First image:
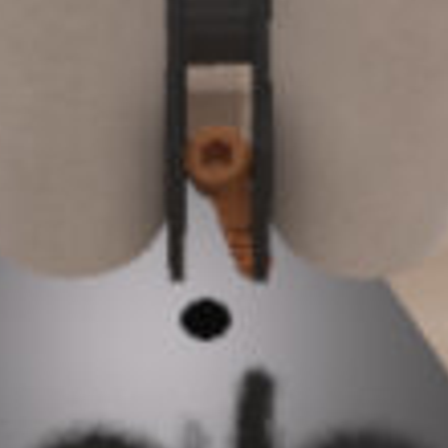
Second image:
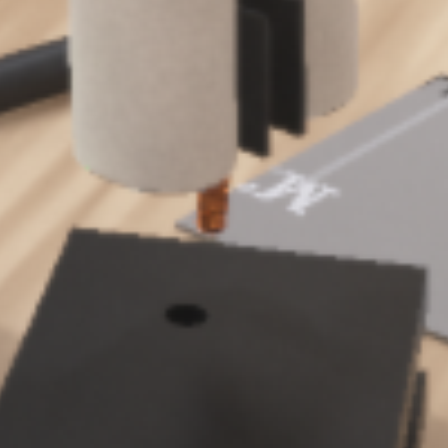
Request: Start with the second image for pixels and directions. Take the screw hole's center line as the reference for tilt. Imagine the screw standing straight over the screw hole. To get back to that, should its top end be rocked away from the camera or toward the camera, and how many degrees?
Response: Away from the camera, 15 degrees.

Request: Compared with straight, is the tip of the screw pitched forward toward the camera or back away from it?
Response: The tip is pitched back away from the camera.

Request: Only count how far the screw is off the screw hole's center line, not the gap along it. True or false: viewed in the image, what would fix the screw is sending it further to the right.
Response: False

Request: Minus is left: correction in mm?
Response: -3 mm

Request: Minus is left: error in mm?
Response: 3 mm

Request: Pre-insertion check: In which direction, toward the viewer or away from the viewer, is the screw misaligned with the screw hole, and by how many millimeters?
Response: Away from the viewer, 3 mm

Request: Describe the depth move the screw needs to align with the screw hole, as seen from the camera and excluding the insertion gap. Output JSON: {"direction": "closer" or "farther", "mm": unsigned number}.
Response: {"direction": "closer", "mm": 3}
